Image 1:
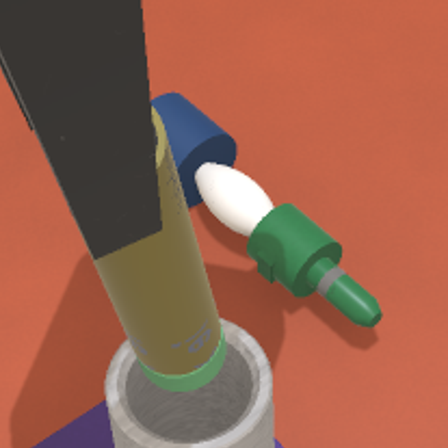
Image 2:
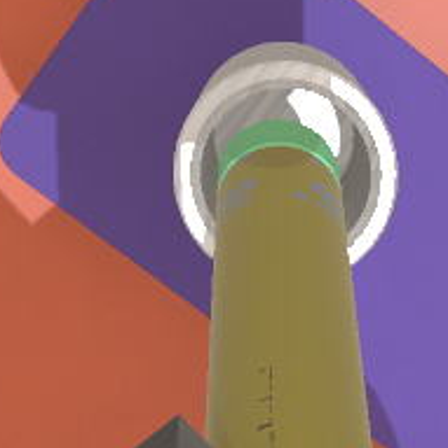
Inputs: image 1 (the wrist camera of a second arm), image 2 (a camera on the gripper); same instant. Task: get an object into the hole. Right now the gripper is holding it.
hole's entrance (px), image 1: (188, 381)
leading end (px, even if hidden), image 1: (182, 351)
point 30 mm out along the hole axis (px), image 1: (176, 265)
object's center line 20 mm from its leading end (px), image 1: (165, 305)
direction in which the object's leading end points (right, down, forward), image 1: [0.08, 0.35, 0.93]
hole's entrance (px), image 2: (286, 176)
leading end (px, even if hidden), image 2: (278, 174)
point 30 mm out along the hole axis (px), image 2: (288, 215)
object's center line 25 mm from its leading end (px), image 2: (282, 271)
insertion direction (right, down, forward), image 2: [-0.06, -0.32, 0.95]
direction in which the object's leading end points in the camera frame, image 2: [-0.06, -0.55, 0.83]
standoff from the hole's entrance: 6.5 mm
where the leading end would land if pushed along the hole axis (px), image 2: (278, 167)
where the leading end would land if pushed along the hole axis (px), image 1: (185, 374)
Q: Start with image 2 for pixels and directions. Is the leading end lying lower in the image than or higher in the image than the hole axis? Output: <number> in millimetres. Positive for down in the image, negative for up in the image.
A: -1.1
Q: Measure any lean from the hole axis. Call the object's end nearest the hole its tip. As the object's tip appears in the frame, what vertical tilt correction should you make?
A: Tip tilted down
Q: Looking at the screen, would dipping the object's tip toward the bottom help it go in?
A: Yes
